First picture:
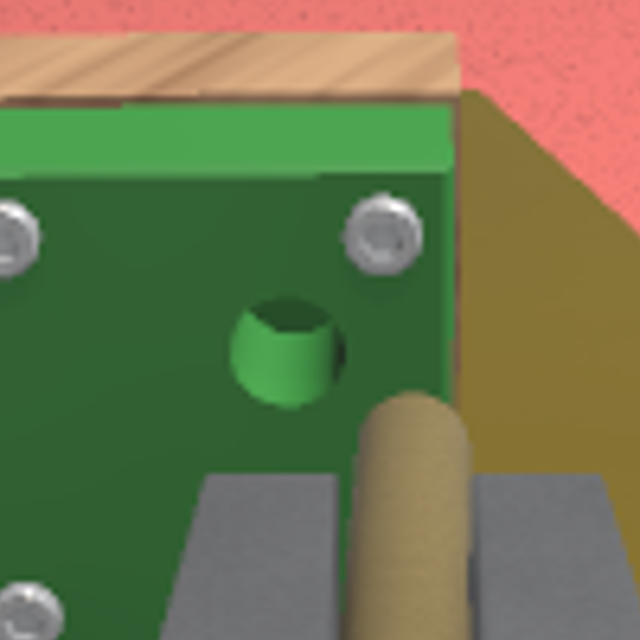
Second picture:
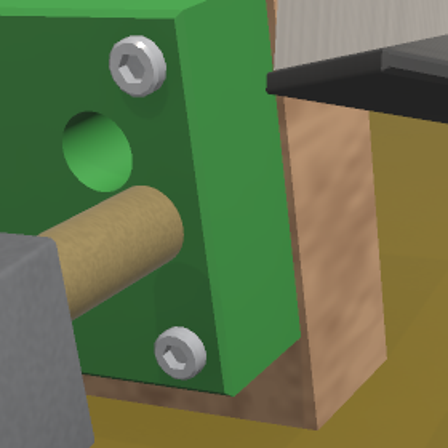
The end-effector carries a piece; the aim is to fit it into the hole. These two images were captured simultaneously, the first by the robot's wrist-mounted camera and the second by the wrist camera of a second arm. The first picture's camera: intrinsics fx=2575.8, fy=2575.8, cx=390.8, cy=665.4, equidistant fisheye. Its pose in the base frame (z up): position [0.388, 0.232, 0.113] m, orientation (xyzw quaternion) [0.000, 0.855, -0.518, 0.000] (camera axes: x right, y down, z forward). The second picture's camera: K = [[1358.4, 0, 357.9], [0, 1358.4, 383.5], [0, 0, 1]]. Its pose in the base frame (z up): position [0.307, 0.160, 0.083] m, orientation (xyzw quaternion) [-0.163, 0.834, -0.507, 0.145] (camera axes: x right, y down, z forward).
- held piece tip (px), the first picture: [413, 445]
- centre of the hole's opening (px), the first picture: [287, 352]
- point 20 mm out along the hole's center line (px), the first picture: [277, 450]
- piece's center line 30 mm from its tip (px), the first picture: [405, 611]
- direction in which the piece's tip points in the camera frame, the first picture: [0.02, -0.44, 0.90]
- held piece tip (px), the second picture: [148, 225]
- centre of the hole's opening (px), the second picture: [96, 152]
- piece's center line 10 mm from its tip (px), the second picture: [91, 257]
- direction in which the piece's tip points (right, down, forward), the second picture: [0.44, -0.41, 0.80]
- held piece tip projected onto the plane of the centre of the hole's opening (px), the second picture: [180, 205]
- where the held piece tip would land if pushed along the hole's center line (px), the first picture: [412, 415]
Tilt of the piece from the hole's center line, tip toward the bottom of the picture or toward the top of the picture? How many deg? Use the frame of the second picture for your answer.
down, 2°
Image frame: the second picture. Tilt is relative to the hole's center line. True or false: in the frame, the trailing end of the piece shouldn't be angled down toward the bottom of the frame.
False
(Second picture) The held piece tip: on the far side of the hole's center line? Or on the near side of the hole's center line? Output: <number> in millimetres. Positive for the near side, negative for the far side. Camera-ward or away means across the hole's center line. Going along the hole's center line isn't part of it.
6.3
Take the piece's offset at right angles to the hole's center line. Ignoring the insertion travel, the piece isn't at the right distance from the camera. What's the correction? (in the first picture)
Bring it closer to the camera.
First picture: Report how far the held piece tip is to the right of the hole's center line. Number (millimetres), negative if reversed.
10.1
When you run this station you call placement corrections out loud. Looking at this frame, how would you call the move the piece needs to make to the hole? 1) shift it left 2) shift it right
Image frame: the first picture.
1
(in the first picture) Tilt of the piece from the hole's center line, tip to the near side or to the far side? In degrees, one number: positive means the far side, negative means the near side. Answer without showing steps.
1
